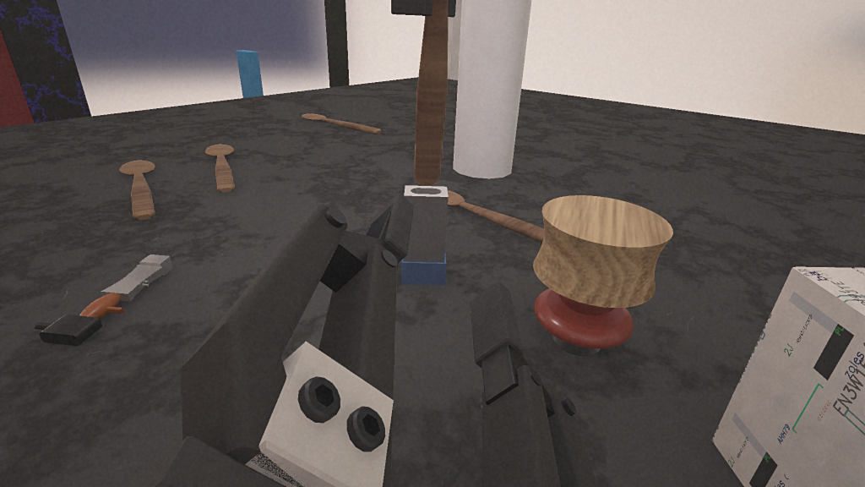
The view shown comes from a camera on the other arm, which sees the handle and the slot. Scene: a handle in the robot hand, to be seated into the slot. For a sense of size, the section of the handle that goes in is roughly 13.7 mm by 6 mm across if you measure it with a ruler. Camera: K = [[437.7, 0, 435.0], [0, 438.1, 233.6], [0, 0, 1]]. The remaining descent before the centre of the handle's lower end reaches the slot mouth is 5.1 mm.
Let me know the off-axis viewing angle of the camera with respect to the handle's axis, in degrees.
49.4 degrees

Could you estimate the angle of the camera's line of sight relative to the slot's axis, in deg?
69.2 degrees

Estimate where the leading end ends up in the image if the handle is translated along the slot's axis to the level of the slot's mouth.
(426, 192)

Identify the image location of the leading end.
(426, 183)

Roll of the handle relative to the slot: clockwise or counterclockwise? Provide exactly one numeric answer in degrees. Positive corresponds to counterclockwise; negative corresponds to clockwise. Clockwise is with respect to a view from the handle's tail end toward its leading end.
2.0

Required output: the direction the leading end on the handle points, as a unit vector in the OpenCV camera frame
[-0.06, 0.68, 0.73]

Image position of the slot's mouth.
(426, 191)

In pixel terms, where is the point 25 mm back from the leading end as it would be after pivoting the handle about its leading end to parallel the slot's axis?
(428, 136)

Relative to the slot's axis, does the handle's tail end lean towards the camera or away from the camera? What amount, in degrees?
towards, 20.9 degrees

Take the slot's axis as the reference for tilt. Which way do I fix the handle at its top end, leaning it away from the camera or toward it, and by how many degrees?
Away from the camera, 20.9°
